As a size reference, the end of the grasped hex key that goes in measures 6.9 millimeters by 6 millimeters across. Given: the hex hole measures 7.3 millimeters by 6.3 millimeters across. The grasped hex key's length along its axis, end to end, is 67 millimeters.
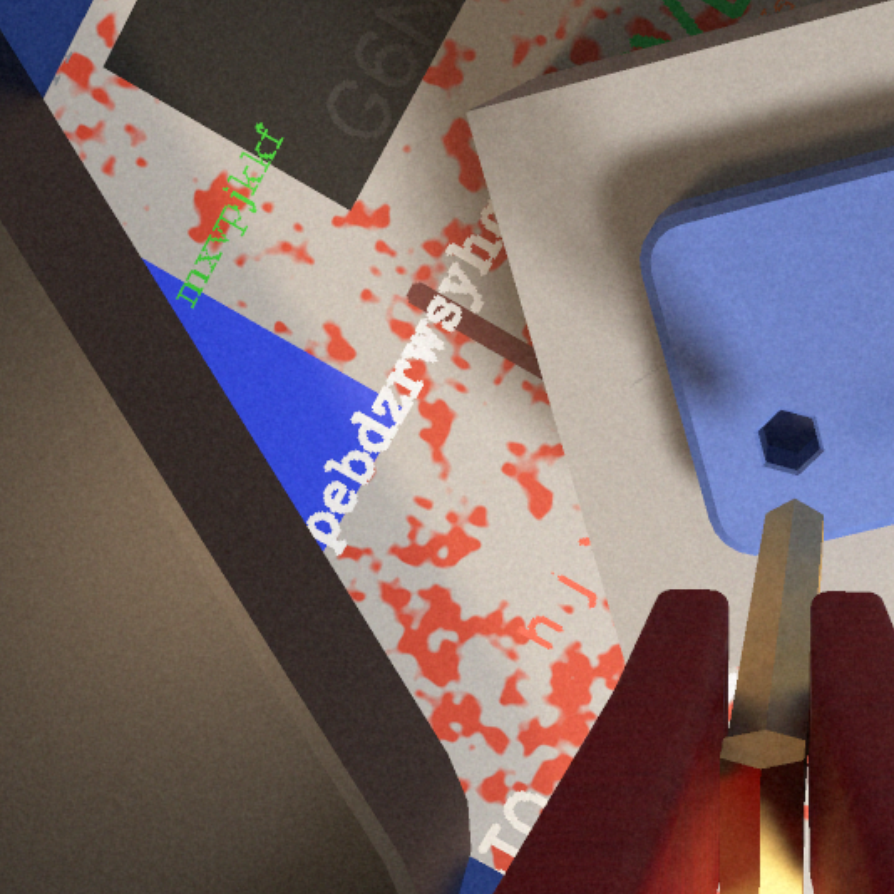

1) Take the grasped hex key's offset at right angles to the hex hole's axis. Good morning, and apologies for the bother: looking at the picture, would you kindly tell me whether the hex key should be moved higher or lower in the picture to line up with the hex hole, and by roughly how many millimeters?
Higher, by 4.5 mm
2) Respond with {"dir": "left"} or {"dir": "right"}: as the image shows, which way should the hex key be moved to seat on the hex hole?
{"dir": "left"}
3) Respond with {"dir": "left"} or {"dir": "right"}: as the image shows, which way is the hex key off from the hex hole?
{"dir": "right"}
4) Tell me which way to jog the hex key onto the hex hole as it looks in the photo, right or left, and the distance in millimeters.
Left, 0.9 millimeters
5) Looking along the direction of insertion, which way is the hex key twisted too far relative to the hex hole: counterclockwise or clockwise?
clockwise
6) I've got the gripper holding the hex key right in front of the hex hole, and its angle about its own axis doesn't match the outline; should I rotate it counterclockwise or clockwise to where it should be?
Rotate it 15° counterclockwise.
